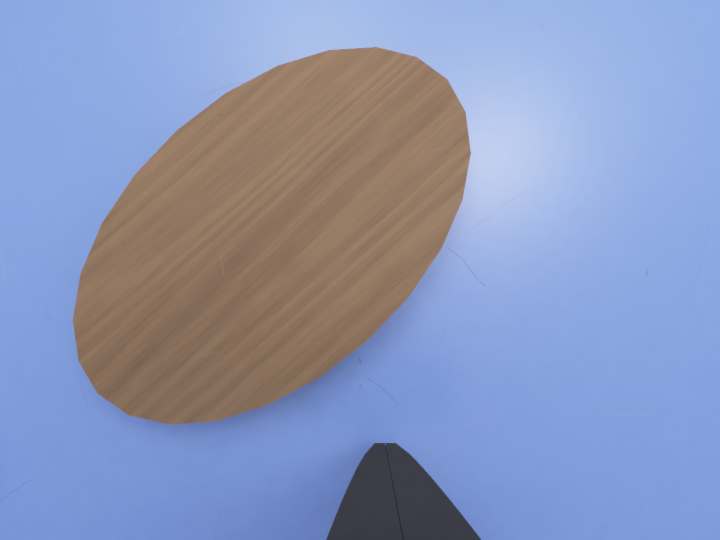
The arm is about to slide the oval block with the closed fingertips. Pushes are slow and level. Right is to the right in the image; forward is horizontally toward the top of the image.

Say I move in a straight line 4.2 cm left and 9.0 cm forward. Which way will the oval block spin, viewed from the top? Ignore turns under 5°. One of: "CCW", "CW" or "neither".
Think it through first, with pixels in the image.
The push goes from (385, 465) to (254, 188).
In the image, it goes mostly up.
The center of mass is at (276, 237).
The push's line passes through the center of mass.
Pushing up, through the center of mass, slides it with almost no turn.
Answer: neither

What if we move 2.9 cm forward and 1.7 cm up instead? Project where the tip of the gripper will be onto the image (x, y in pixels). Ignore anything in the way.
(388, 389)
